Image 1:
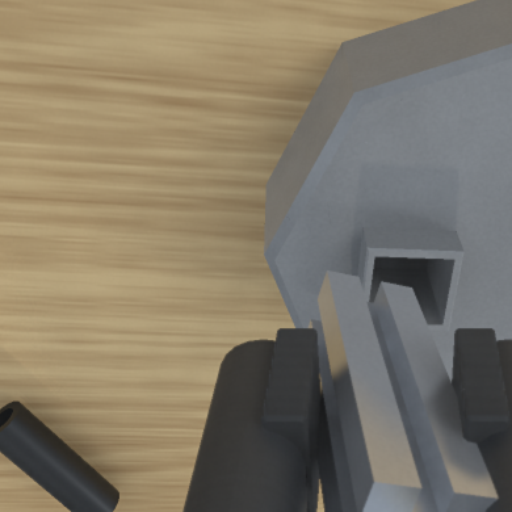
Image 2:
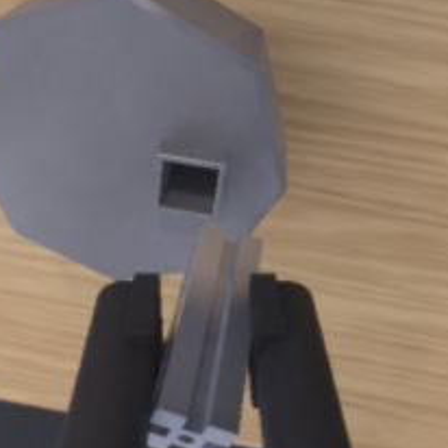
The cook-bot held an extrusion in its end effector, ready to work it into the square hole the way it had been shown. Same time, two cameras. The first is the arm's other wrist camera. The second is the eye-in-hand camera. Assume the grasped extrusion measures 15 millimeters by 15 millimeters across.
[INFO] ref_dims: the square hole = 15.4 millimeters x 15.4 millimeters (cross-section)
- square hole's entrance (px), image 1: (409, 291)
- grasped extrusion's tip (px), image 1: (356, 317)
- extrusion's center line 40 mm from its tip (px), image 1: (402, 487)
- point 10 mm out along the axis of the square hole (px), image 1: (418, 323)
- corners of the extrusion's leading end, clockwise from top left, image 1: (327, 270), (412, 287), (384, 361), (301, 346)
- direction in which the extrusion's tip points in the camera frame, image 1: [-0.17, -0.38, 0.91]
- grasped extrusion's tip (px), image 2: (224, 248)
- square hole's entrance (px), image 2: (188, 188)
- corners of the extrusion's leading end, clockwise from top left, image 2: (205, 218), (263, 239), (241, 276), (188, 256)
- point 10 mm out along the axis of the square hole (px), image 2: (182, 210)
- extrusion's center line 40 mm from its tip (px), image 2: (194, 395)
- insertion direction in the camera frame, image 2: [0.12, -0.55, 0.82]
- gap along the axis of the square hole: 15.9 mm
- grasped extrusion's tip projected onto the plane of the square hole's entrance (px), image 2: (229, 211)
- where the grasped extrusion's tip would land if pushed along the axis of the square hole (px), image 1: (349, 266)

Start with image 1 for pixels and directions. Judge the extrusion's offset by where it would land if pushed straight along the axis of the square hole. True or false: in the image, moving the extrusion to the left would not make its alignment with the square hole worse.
False

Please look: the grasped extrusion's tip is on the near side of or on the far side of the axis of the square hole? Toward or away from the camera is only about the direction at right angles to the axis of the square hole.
near side

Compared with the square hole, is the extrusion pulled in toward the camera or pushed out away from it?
Pulled in

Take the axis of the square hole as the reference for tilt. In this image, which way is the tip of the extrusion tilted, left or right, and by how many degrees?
Left, 4 degrees

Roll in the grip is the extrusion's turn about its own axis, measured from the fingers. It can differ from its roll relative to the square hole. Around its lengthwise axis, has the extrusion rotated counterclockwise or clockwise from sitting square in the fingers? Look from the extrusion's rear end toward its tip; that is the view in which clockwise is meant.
clockwise

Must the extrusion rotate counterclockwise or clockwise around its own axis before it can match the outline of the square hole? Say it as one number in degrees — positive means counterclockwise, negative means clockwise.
+12

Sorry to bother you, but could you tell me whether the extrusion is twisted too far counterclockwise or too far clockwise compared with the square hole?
Clockwise

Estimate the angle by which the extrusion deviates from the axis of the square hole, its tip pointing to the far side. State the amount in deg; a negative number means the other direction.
+5

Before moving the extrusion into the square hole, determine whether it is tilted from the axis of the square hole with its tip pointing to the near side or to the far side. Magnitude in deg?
far side, 5 degrees

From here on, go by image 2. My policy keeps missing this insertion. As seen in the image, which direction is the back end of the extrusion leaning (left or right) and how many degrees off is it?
Left, 2 degrees

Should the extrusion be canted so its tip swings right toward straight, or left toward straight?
Left
